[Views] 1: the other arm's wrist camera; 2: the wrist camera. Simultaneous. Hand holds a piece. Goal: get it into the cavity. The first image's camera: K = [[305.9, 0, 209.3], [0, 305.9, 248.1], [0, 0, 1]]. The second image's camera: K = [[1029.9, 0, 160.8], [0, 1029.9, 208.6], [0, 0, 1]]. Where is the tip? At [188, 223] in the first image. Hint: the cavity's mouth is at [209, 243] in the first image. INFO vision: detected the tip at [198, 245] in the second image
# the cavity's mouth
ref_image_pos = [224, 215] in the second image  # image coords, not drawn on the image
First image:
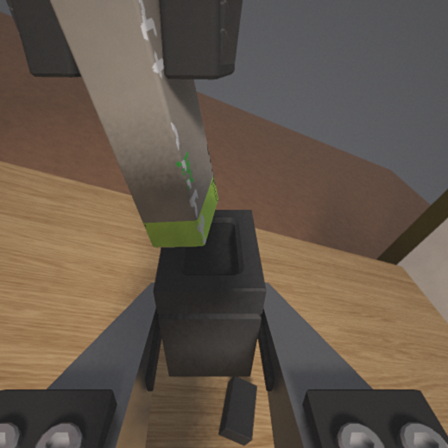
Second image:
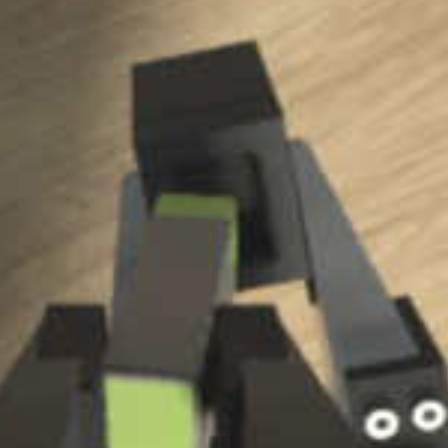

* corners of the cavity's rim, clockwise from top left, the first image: [184, 219], [234, 219], [239, 271], [179, 271]
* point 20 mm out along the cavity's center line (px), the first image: [209, 164]
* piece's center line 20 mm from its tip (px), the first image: [162, 134]
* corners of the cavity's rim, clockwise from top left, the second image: [171, 169], [256, 151], [275, 259], [195, 275]
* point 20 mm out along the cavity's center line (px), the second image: [237, 281]
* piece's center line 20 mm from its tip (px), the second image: [179, 320]
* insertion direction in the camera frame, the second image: [-0.03, -0.45, 0.89]
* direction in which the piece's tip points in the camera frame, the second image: [0.16, -0.47, 0.87]
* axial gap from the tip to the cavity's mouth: 0.64 cm
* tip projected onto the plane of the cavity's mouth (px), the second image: [195, 225]
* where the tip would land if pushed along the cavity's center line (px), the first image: [189, 245]
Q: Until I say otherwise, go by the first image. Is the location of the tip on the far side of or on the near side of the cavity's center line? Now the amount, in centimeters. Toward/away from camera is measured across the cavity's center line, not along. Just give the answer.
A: 0.05 cm to the near side
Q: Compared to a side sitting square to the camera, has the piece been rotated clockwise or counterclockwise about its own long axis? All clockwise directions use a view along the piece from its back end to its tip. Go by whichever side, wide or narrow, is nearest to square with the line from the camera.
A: clockwise
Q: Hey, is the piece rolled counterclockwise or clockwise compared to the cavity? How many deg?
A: 11° clockwise
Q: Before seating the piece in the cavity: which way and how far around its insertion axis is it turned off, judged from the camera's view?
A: clockwise 11°
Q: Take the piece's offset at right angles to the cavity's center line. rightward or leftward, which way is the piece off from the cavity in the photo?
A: leftward
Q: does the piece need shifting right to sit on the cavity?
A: yes
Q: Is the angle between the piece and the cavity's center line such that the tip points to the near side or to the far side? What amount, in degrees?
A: 1° to the near side
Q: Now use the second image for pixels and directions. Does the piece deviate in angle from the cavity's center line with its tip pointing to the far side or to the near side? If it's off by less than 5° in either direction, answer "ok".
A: ok
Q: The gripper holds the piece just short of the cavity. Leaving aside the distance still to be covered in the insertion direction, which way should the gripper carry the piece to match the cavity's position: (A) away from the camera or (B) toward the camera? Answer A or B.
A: B
